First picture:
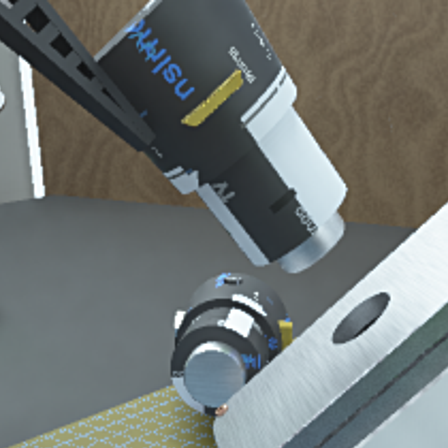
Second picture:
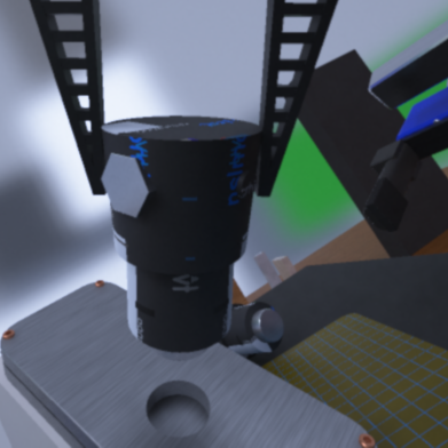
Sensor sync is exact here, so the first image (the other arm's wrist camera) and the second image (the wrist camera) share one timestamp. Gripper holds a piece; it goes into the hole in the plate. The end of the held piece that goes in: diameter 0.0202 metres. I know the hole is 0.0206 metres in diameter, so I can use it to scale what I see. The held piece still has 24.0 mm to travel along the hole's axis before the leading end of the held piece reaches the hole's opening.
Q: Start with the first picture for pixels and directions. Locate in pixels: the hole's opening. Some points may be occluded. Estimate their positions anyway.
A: (360, 318)
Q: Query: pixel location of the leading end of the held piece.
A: (315, 248)
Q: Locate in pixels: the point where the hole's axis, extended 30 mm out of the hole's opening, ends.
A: (293, 233)
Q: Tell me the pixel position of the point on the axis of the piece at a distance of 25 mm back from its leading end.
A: (256, 168)
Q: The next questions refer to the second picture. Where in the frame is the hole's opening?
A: (178, 406)
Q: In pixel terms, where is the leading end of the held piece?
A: (179, 338)
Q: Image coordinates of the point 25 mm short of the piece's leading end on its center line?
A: (180, 265)
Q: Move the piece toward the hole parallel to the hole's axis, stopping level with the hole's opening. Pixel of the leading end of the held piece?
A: (178, 397)
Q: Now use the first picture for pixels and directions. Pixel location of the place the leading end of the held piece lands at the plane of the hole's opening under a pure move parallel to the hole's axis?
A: (368, 315)
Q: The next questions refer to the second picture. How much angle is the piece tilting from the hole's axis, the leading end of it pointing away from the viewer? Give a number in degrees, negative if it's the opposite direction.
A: -3
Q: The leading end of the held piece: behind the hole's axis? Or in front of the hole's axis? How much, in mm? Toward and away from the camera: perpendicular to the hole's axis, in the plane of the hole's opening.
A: behind, 3 mm
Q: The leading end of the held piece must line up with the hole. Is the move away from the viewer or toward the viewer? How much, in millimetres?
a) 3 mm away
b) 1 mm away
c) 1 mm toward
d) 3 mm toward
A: d
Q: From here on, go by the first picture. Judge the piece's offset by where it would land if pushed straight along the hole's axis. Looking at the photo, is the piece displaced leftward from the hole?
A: No
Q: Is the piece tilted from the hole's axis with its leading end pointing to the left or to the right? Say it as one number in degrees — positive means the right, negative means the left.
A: -2
